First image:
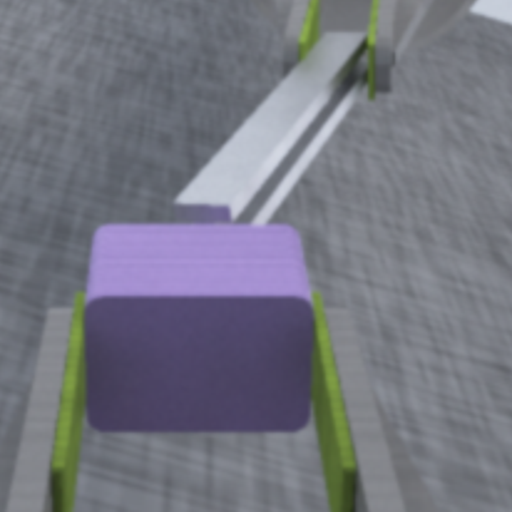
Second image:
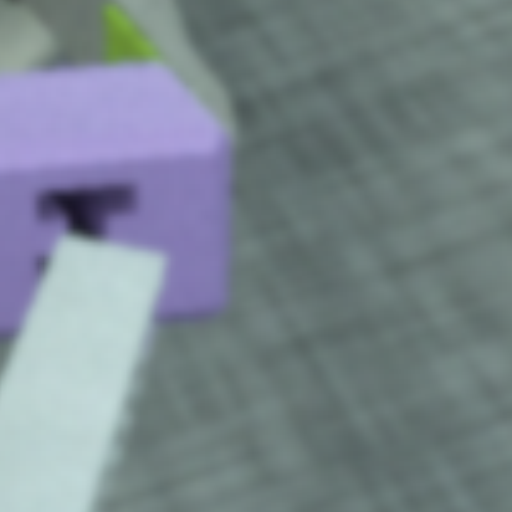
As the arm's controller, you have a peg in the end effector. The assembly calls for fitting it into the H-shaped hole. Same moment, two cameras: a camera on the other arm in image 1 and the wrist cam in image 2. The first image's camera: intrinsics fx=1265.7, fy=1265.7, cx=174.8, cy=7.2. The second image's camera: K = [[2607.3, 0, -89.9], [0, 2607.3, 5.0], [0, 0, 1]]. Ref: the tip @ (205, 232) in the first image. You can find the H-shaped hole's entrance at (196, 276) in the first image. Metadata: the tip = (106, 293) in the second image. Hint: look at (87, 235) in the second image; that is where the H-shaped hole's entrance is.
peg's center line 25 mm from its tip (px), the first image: (261, 162)
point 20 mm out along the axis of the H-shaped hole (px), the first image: (194, 208)
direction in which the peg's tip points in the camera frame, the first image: [-0.38, 0.29, -0.88]
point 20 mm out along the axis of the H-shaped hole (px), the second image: (147, 327)
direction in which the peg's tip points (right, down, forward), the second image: [0.21, -0.29, 0.93]
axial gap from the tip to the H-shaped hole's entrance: 12.6 mm
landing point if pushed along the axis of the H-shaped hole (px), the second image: (70, 237)
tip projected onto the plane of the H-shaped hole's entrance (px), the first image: (207, 276)

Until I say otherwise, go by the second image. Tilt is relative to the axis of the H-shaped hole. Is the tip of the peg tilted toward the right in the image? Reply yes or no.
yes

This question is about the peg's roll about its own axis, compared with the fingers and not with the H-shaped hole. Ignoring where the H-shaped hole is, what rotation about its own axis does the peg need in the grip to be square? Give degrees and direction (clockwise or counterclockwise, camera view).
6° counterclockwise

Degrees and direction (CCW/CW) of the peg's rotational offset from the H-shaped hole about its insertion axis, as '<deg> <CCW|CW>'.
8 CW

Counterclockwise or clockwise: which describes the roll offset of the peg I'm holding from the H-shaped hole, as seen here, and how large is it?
Clockwise, 8°.

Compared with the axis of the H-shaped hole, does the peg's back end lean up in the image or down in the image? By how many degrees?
0°
